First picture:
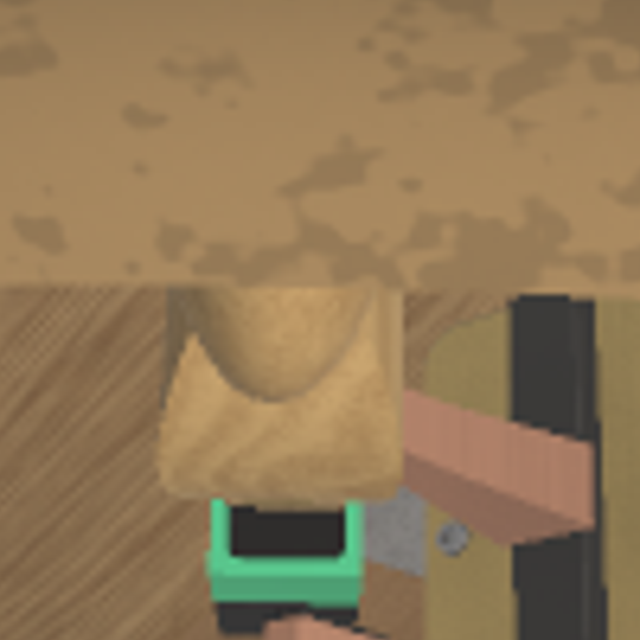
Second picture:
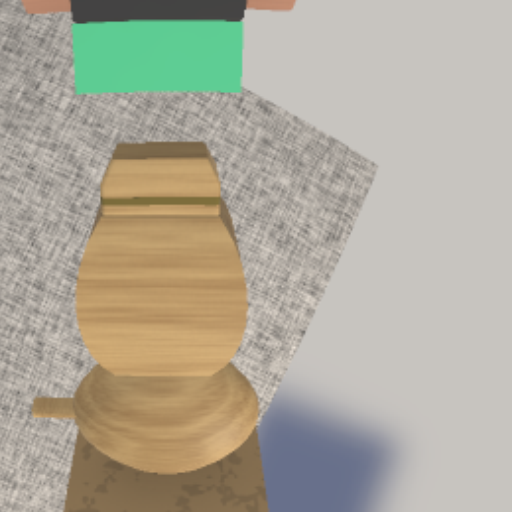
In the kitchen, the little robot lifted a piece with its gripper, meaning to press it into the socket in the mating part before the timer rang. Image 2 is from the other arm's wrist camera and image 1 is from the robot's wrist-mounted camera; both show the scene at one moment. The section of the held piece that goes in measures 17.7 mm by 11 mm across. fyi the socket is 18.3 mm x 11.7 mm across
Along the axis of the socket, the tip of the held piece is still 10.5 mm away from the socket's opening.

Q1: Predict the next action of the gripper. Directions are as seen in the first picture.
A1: It's lined up and straight, so slide it straight in.
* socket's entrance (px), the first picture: (287, 472)
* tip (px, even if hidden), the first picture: (287, 432)
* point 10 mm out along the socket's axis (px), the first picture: (287, 434)
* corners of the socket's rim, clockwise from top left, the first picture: (232, 387), (347, 389), (345, 560), (226, 558)
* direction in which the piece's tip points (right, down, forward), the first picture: [-0.01, 0.26, 0.97]
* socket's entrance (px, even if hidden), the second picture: (159, 82)
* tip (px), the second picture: (160, 150)
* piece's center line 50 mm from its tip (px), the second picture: (165, 390)
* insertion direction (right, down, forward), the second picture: [0.00, -0.83, -0.56]
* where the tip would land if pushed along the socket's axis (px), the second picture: (159, 82)
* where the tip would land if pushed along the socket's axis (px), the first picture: (287, 472)
